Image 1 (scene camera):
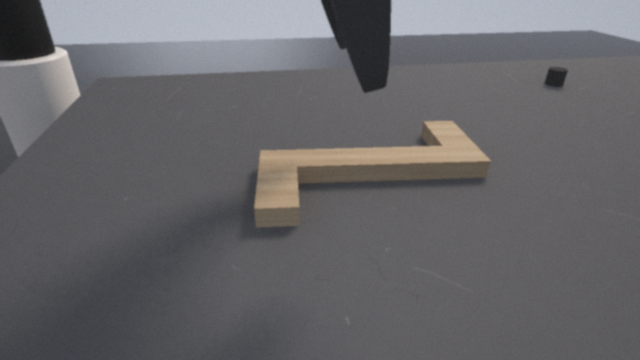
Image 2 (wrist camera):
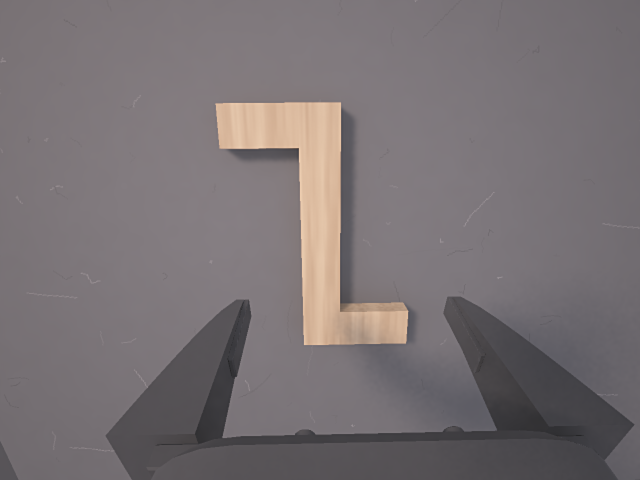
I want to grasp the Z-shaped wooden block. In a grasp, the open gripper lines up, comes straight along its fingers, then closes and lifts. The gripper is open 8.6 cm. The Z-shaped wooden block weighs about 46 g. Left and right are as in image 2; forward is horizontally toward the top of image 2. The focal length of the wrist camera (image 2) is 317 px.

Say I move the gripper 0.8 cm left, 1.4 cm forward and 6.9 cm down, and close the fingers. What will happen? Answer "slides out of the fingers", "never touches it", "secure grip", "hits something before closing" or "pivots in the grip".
secure grip
